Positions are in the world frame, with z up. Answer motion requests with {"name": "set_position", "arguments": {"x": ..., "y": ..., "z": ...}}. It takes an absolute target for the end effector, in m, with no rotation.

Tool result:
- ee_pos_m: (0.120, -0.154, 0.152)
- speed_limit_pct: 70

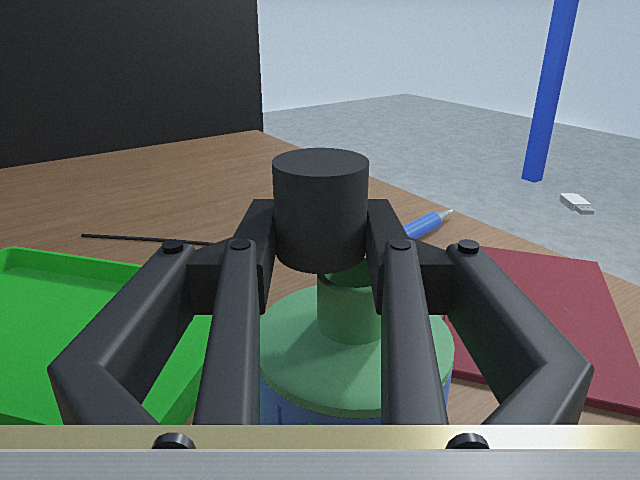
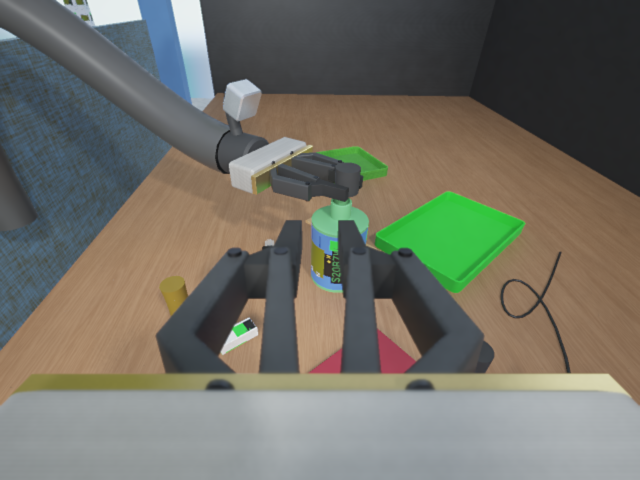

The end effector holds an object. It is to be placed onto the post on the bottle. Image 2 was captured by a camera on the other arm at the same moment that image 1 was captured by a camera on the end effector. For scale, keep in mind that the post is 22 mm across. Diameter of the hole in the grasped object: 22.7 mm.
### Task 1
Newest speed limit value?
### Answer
70%
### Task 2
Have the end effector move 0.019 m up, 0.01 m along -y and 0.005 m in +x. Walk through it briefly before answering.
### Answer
Now at (0.120, -0.154, 0.152)
Move by (0.005, -0.010, 0.019)
x: 0.120 + 0.005 = 0.125
y: -0.154 - 0.010 = -0.164
z: 0.152 + 0.019 = 0.171
Answer: {"name": "set_position", "arguments": {"x": 0.125, "y": -0.164, "z": 0.171}}
